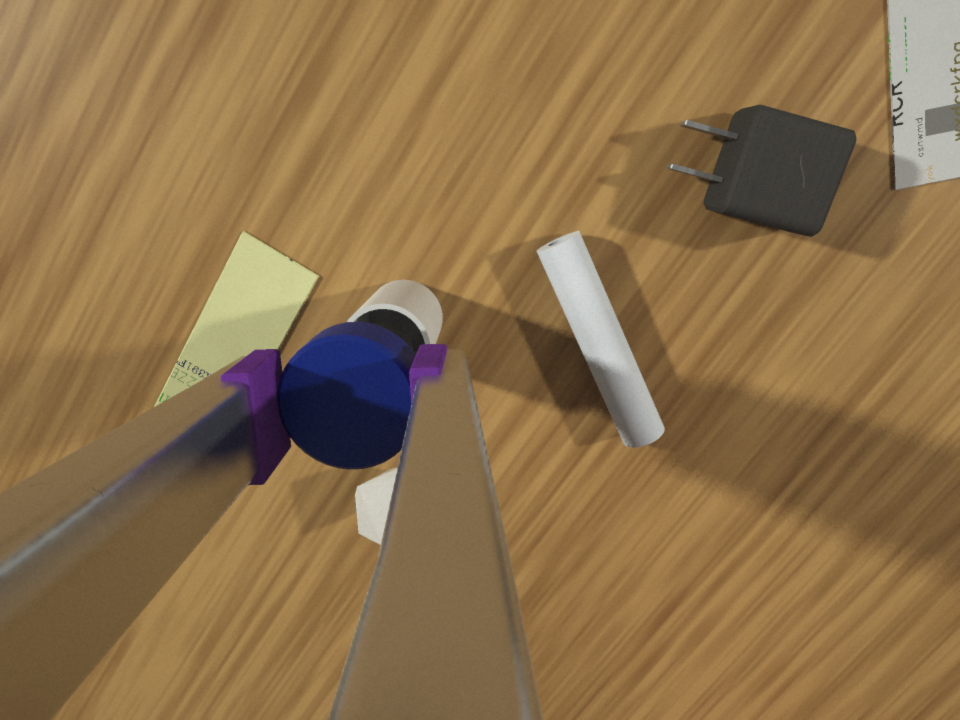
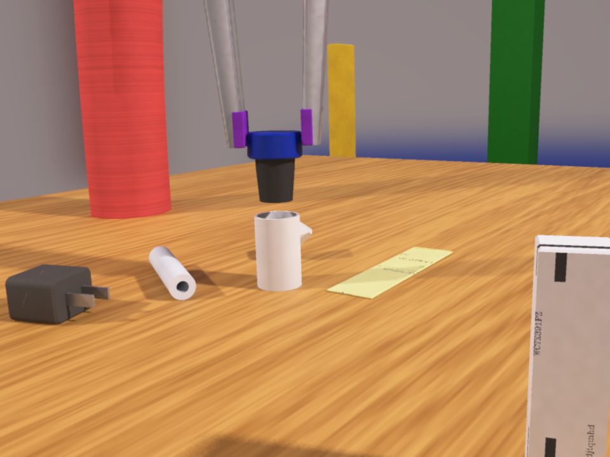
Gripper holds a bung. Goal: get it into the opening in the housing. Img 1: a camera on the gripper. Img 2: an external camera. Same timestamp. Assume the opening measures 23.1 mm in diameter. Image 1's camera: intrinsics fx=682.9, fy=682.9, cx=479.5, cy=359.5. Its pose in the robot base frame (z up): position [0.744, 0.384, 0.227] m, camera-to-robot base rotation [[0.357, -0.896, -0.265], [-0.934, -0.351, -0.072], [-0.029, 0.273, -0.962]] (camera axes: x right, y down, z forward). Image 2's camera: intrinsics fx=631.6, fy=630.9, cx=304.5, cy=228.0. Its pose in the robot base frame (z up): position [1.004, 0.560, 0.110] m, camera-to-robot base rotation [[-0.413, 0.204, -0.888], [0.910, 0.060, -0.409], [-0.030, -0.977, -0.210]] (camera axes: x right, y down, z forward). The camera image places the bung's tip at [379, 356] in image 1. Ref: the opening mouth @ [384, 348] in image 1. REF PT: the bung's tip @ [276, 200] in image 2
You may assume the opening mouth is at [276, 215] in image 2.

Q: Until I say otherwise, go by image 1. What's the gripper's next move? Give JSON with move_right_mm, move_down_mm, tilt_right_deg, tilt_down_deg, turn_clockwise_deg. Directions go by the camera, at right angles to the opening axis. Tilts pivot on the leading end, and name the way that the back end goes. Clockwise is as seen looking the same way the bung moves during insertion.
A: {"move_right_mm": 0.0, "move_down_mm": 0.1, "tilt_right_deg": 1, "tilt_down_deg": 0, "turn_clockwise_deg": 0}
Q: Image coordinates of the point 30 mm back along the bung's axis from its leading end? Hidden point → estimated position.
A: [355, 392]
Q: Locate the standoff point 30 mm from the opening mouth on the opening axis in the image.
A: [364, 381]
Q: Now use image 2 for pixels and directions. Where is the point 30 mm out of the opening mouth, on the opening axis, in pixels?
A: [274, 163]
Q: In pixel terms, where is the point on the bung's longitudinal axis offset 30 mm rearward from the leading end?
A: [274, 147]
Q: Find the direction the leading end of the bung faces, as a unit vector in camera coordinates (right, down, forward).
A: [0.02, 0.98, 0.21]
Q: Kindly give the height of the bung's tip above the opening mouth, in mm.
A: 9 mm
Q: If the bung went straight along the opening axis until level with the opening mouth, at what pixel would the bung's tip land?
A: [276, 215]
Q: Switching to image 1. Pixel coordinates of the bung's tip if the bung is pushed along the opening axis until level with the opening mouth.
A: [384, 348]
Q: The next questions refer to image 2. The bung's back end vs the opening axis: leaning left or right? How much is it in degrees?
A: right, 0.7°
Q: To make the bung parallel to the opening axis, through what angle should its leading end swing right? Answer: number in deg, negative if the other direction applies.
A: 0.7
